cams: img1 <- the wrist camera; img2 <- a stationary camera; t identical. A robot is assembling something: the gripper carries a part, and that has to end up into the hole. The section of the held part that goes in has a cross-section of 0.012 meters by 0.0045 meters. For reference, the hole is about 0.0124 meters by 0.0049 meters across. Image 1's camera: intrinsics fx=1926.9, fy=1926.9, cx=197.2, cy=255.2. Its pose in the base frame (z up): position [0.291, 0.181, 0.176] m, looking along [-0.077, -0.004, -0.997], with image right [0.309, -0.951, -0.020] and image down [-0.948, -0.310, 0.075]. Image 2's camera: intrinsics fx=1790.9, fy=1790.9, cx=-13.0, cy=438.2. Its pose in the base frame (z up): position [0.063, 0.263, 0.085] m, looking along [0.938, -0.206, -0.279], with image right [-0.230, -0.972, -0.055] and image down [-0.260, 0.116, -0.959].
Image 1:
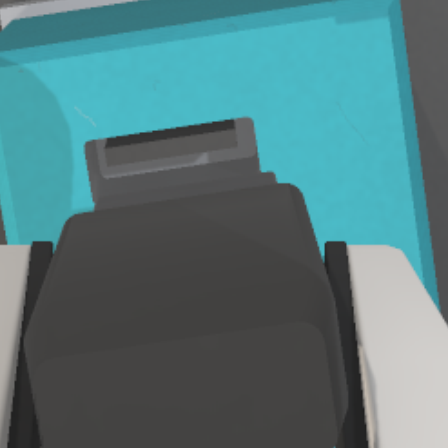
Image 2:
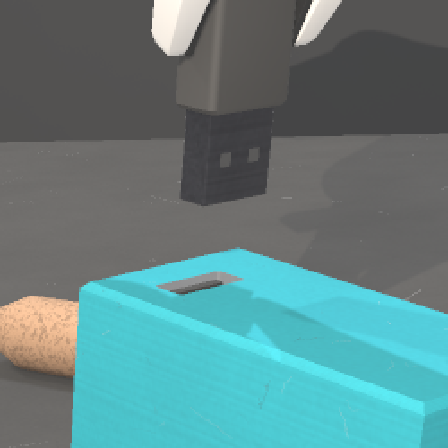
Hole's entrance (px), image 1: (172, 161)
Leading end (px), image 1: (190, 216)
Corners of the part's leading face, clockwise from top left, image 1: (95, 196), (274, 169), (284, 236), (106, 262)
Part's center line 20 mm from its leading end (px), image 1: (188, 283)
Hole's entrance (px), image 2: (200, 282)
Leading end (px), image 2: (223, 197)
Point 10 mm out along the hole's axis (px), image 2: (206, 209)
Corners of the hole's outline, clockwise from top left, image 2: (154, 285), (218, 270), (245, 279), (180, 295)
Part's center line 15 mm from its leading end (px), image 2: (232, 81)
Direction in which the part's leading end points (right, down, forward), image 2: [-0.03, 0.93, 0.38]
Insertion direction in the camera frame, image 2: [-0.03, 0.93, 0.38]
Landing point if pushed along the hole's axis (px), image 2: (215, 284)
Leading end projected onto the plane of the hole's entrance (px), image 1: (190, 185)
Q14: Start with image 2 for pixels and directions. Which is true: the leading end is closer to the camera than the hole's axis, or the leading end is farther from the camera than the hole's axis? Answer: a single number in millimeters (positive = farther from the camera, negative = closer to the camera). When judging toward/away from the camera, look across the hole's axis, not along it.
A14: -1
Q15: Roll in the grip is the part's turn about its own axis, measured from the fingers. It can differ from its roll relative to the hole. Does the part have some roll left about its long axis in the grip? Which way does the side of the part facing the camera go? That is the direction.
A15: No
